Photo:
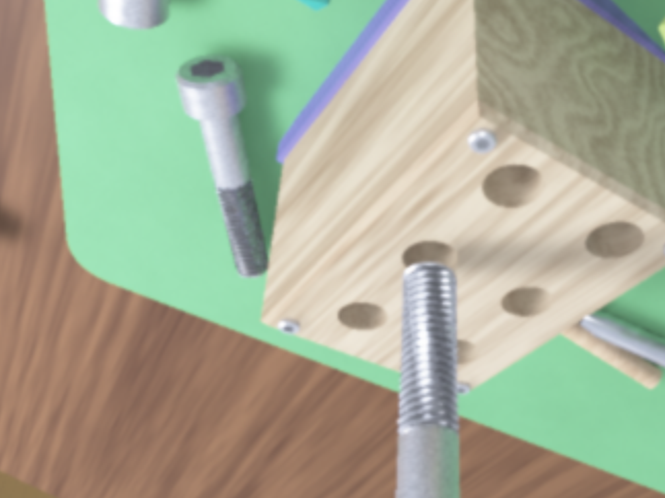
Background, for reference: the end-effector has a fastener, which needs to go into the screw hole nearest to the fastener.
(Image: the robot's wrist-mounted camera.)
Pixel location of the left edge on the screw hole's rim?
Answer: (401, 258)
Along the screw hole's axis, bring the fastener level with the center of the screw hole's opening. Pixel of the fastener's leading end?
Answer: (429, 258)
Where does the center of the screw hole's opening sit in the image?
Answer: (430, 258)
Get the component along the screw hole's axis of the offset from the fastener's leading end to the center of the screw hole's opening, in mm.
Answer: 5.1 mm
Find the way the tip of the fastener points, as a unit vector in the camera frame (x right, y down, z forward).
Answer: [0.00, -0.83, 0.55]
